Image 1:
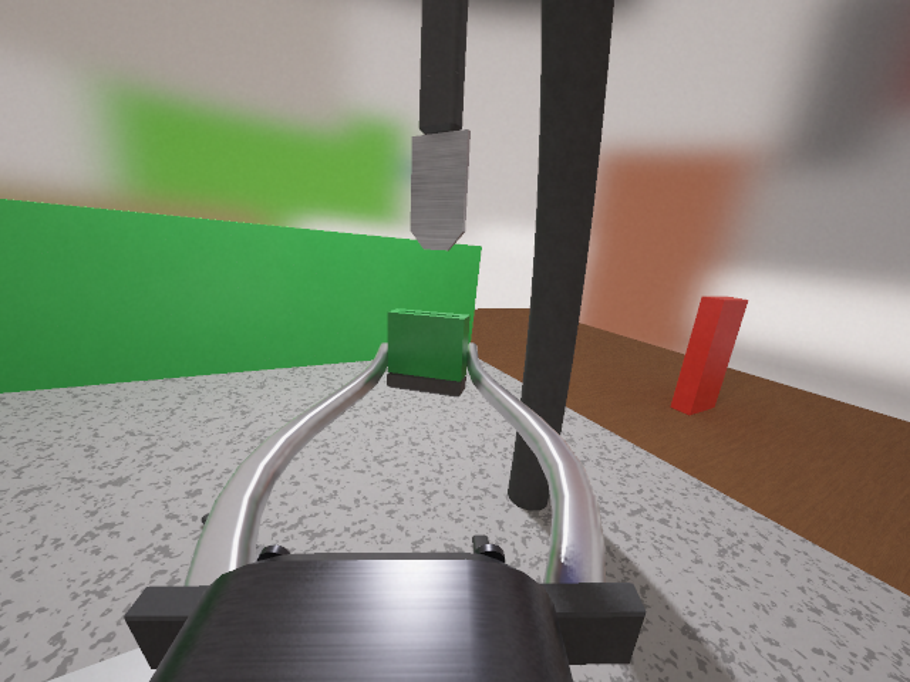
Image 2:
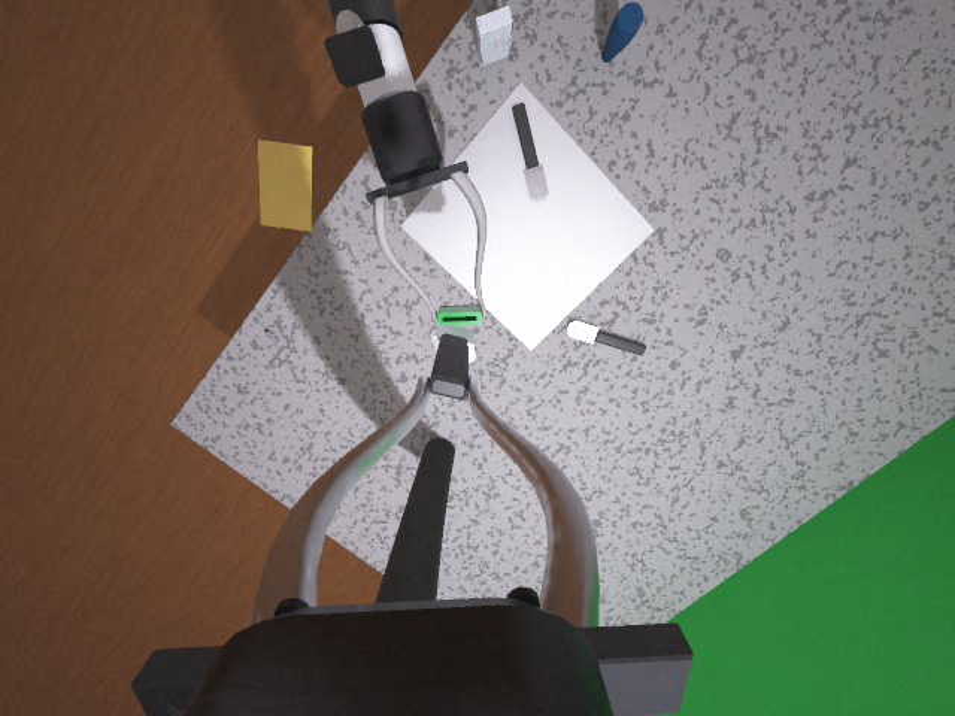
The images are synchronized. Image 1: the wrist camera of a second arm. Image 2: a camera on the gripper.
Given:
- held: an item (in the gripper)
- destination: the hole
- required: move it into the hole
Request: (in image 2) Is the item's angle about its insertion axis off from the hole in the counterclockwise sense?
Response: No.
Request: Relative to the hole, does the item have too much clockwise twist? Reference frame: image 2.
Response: Yes.
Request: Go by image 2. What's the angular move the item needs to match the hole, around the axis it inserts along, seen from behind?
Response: 16 degrees counterclockwise
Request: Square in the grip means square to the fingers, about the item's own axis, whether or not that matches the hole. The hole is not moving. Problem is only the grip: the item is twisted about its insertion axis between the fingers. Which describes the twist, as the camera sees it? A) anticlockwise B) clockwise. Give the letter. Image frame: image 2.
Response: B
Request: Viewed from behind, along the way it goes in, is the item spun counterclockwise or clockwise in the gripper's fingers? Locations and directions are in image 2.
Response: clockwise
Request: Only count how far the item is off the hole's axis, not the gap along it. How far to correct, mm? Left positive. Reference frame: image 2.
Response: -2.4 mm
